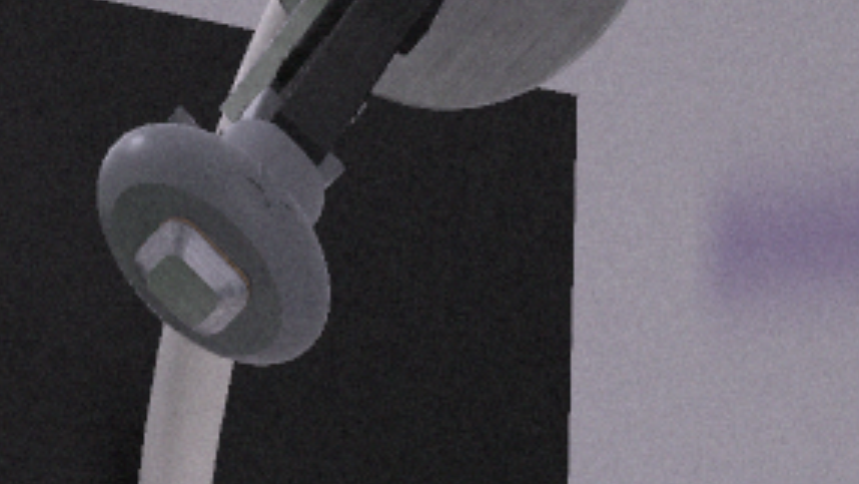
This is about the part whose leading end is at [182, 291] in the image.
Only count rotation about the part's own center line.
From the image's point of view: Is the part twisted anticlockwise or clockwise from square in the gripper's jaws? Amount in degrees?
3° clockwise

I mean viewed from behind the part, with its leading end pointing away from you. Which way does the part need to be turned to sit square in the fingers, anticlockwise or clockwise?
Clockwise
